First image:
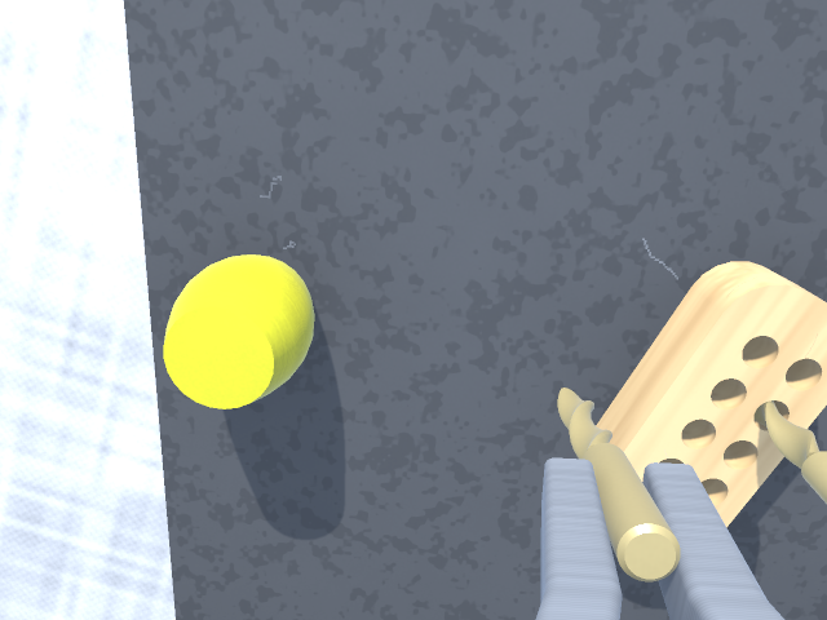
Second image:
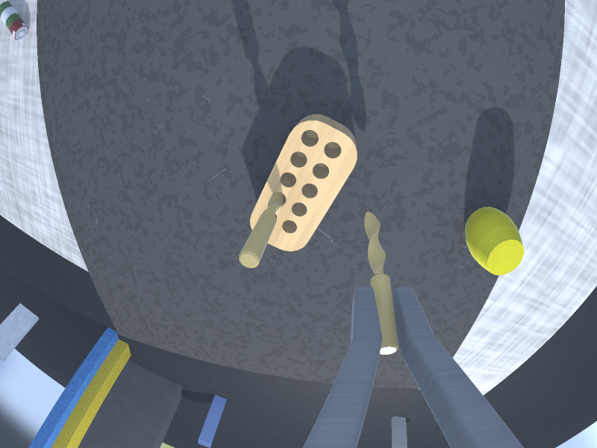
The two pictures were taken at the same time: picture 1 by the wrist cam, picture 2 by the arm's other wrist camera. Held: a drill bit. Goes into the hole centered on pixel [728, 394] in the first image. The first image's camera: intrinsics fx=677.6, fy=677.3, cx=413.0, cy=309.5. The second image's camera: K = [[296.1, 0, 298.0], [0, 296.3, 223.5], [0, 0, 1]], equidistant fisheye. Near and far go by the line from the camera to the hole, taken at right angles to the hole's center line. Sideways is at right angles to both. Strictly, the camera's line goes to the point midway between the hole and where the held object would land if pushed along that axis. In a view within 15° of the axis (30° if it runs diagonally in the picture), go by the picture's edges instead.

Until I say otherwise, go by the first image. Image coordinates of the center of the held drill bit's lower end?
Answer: x=572, y=401
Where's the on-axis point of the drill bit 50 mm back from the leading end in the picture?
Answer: x=616, y=488
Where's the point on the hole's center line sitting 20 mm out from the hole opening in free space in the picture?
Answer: x=767, y=438
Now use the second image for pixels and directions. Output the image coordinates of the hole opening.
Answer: x=299, y=209
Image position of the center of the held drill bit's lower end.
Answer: x=371, y=216
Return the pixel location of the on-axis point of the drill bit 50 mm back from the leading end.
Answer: x=382, y=300
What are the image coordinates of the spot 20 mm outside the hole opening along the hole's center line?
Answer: x=292, y=229
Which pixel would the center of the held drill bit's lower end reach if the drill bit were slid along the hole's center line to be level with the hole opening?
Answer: x=370, y=212
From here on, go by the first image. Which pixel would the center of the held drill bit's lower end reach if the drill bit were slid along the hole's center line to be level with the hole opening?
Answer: x=569, y=393
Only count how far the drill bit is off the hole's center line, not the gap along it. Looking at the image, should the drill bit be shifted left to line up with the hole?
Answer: No
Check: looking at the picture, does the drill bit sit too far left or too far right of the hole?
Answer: Too far left
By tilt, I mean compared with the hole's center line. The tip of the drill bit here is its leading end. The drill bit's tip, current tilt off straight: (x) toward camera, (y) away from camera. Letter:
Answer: y
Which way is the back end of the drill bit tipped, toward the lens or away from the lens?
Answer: Toward the lens
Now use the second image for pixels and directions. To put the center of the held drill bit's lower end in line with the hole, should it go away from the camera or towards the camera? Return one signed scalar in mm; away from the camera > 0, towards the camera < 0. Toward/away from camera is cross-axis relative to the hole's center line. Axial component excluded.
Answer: +2
